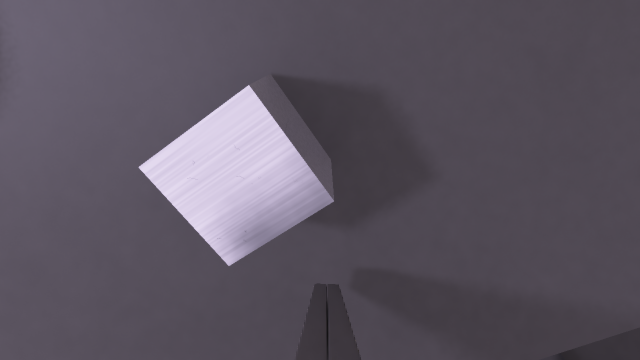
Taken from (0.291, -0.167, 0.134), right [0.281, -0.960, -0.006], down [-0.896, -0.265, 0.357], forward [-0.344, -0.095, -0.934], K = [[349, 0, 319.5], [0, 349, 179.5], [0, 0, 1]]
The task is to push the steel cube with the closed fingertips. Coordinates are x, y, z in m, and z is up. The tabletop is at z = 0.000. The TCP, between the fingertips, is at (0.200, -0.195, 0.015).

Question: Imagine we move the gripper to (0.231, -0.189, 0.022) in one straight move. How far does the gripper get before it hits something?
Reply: All the way

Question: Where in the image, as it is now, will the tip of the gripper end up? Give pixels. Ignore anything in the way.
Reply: (334, 232)

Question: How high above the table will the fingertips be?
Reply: 0.022 m

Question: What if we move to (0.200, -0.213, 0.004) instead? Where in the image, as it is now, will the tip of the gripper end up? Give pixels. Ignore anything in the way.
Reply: (363, 285)

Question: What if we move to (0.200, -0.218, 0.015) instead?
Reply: (377, 304)

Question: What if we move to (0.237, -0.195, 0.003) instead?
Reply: (351, 203)

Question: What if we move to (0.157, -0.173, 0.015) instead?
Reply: (252, 355)
